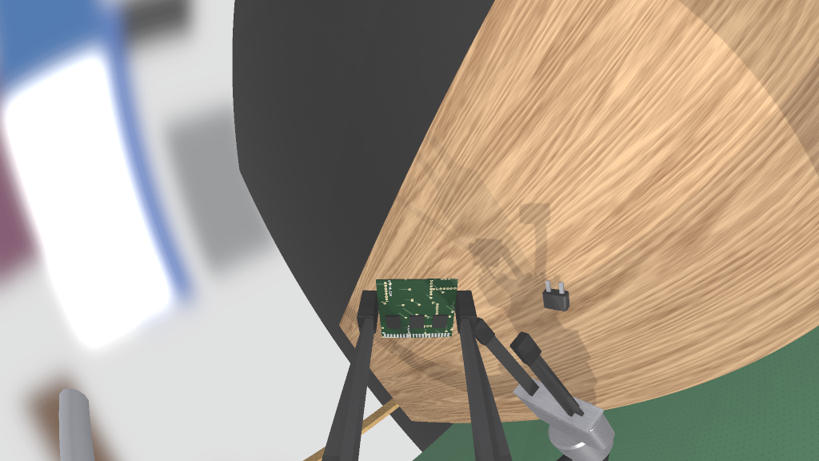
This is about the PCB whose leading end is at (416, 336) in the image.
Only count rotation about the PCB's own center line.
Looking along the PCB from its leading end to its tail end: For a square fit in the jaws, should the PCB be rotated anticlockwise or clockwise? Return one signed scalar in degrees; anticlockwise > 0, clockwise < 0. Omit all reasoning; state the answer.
1
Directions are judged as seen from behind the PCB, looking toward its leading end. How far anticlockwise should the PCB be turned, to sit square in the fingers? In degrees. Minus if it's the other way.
-1
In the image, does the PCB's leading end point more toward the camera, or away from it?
away
